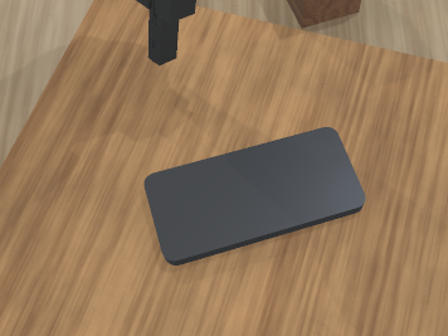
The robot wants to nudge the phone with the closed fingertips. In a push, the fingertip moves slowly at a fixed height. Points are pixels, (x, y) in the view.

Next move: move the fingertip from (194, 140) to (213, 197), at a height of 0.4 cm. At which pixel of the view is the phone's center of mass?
(254, 193)

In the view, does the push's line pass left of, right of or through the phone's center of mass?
Left of it

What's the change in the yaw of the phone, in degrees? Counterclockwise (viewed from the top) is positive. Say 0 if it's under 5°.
22
